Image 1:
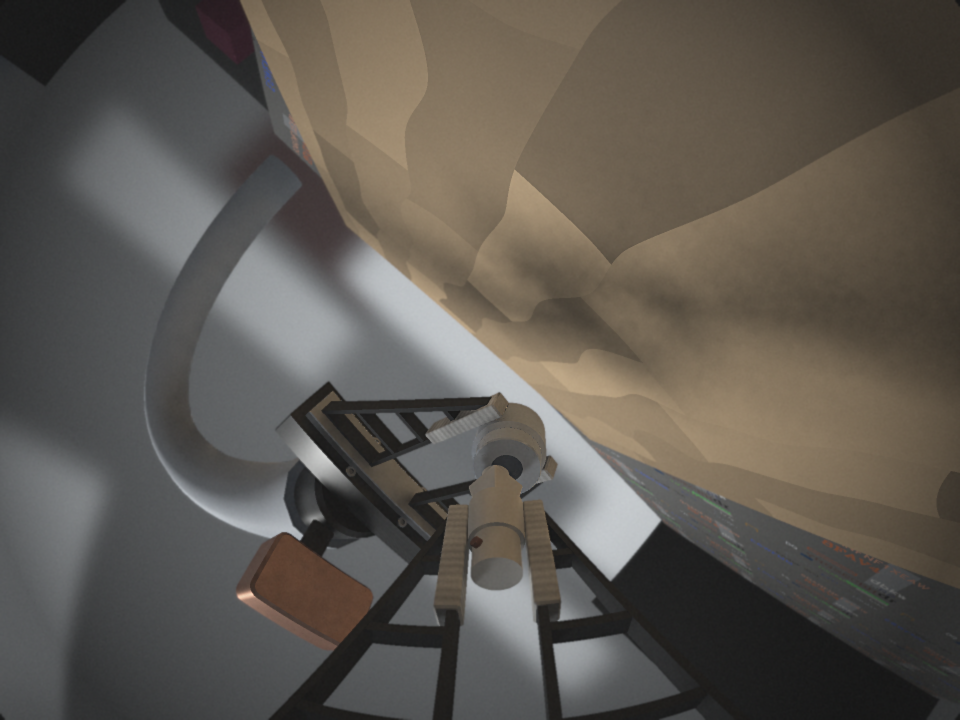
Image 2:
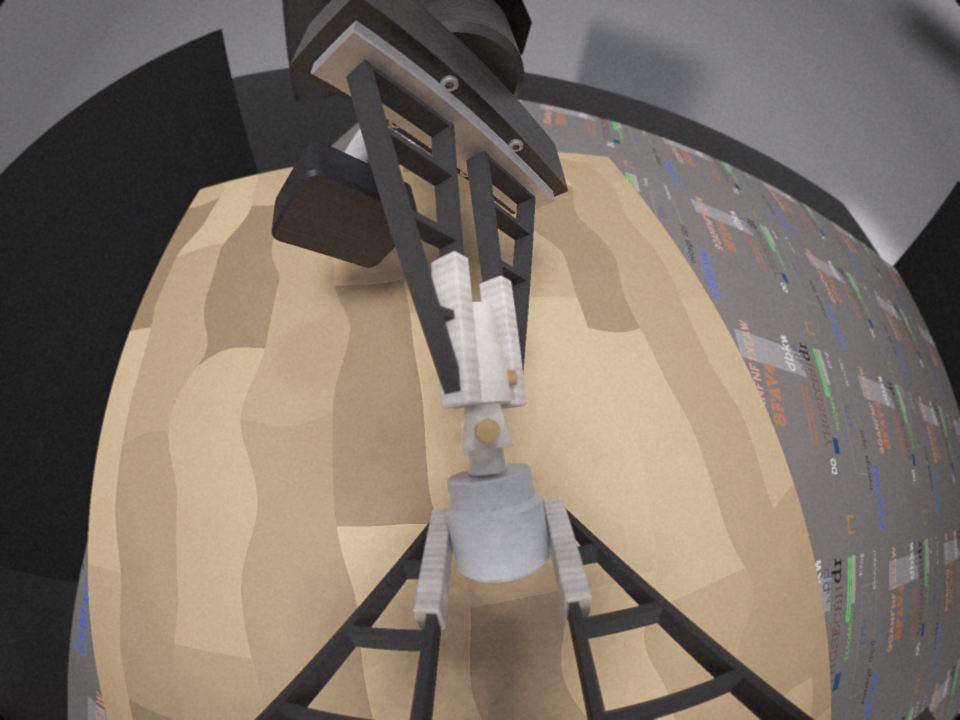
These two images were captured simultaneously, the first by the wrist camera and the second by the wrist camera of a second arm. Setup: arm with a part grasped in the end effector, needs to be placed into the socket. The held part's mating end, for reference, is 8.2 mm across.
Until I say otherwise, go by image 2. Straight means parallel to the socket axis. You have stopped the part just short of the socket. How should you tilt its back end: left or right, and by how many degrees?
Left, 4°

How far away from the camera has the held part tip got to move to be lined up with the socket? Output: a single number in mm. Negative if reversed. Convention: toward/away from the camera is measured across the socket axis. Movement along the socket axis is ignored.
4.0
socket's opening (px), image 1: [506, 468]
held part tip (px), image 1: [495, 476]
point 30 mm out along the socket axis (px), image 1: [496, 539]
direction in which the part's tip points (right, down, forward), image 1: [0.03, -0.26, 0.96]
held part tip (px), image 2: [487, 473]
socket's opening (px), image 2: [488, 472]
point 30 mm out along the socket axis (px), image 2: [467, 347]
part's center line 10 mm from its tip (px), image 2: [483, 429]
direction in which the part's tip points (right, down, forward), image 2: [0.10, 0.97, -0.21]
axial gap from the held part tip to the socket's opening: 0.6 mm
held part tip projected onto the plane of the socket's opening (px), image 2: [488, 475]
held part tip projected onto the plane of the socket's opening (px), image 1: [495, 475]

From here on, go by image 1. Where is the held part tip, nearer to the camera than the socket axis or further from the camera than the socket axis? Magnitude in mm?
further, 2.8 mm

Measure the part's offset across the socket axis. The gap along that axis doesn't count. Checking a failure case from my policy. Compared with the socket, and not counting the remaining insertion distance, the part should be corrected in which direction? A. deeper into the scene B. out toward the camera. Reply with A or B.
B

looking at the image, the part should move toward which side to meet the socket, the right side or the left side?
the right side

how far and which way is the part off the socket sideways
2.9 mm left
